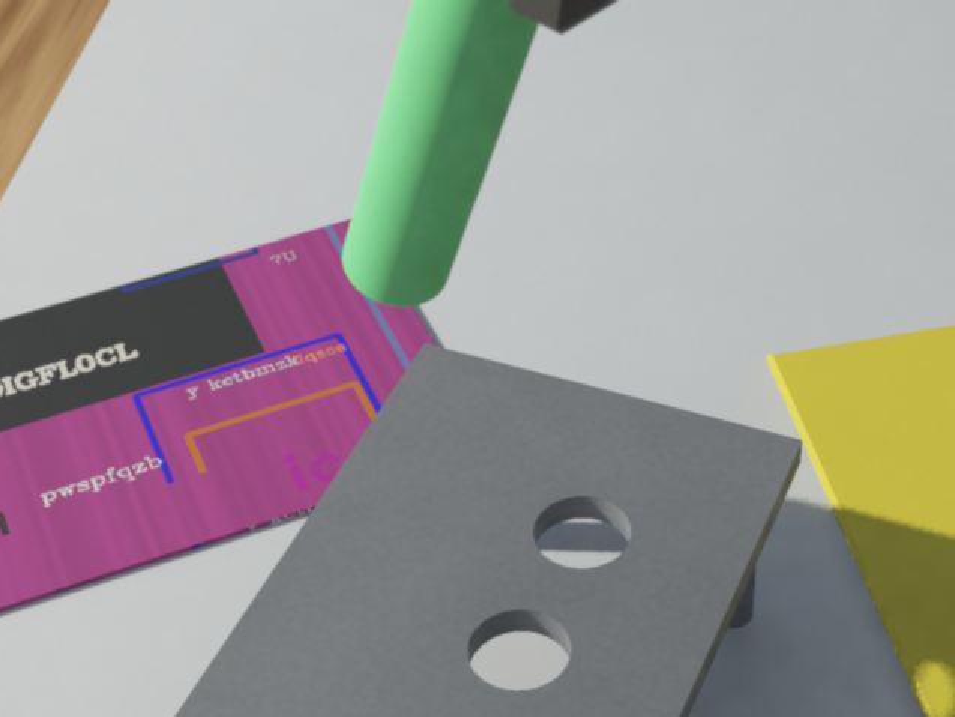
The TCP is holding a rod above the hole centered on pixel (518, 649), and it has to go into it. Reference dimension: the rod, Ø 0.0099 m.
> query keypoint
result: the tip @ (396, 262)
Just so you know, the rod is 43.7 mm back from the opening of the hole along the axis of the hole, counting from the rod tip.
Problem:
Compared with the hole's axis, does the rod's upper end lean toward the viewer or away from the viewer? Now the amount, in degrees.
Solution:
Toward, 14°
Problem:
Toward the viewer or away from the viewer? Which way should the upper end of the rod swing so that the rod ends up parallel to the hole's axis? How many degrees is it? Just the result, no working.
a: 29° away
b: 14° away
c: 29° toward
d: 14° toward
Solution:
b
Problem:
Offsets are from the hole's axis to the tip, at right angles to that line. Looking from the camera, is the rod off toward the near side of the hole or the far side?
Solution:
Far side
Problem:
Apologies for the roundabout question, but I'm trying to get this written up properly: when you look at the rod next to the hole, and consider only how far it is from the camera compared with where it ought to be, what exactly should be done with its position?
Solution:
Move it closer to the camera
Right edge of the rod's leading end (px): (449, 266)
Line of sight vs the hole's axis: 40°
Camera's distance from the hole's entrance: 20.5 cm
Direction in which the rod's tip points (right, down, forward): [-0.22, 0.55, 0.80]
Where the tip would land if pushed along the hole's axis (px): (429, 582)
